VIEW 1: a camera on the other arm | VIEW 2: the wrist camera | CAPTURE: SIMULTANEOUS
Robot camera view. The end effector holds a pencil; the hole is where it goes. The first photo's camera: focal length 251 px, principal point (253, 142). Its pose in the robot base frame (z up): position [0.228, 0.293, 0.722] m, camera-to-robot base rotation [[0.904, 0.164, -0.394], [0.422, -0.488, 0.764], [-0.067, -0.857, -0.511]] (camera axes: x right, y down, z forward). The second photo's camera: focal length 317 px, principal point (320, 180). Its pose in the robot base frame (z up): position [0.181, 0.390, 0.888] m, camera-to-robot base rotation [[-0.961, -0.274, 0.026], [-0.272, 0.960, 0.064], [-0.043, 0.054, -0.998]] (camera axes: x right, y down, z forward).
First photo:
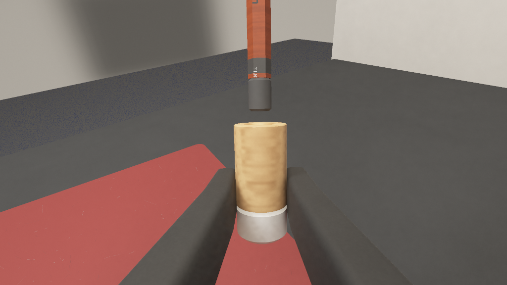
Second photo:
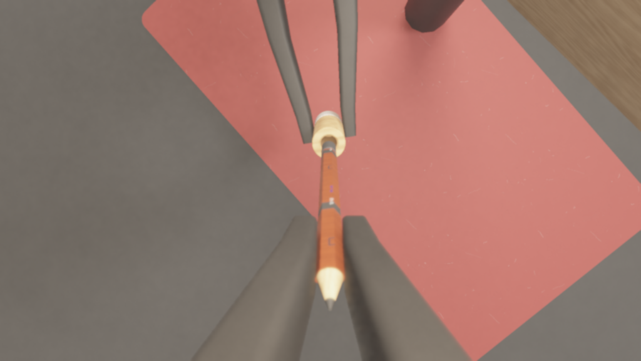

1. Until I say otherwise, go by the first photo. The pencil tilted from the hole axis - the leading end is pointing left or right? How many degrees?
0°
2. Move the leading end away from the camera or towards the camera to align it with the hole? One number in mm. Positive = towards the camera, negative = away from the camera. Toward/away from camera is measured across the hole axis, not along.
1
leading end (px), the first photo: (260, 111)
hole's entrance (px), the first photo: (260, 123)
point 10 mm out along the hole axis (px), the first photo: (259, 99)
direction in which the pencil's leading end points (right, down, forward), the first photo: [0.02, 0.99, 0.15]
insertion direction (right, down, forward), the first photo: [0.02, 0.99, 0.15]
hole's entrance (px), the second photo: (328, 143)
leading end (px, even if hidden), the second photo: (328, 147)
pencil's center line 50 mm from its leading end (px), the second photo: (329, 180)
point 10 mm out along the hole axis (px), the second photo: (328, 148)
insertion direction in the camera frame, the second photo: [0.02, -0.43, 0.90]
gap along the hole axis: 5 mm
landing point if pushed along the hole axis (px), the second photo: (328, 144)
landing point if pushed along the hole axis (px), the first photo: (260, 123)
